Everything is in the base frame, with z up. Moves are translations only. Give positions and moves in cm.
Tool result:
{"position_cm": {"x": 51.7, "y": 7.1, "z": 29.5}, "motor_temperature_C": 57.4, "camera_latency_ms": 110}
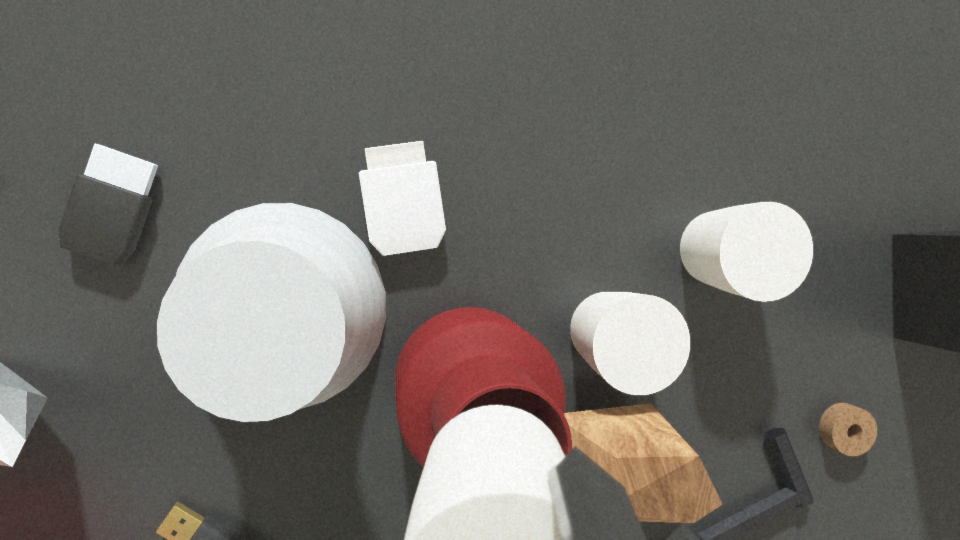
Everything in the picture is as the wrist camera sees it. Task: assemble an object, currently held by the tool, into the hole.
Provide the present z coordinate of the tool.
29.5
